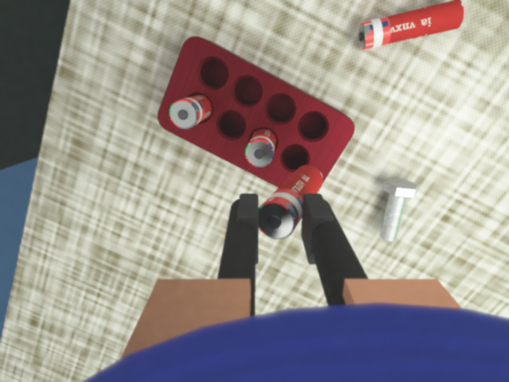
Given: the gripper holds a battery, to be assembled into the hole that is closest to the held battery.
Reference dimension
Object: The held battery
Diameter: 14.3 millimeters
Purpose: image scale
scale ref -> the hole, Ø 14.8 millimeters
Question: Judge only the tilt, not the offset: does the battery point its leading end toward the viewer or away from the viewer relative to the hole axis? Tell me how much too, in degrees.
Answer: away, 4.0 deg
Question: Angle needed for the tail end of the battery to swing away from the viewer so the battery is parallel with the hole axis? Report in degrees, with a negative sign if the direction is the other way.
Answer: 4.0
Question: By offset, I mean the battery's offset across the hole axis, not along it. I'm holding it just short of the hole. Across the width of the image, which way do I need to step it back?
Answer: To the left.
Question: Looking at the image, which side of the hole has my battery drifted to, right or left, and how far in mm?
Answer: Right, 5.6 mm
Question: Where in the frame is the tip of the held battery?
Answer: (308, 179)
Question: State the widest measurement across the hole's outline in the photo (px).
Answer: 25 px
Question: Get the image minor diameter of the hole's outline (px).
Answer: 24 px
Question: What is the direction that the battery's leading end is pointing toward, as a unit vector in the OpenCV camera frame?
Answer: [0.37, -0.30, 0.88]
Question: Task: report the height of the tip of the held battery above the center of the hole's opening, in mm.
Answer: 36.3 mm
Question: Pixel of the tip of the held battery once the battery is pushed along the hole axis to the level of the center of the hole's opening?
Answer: (304, 159)
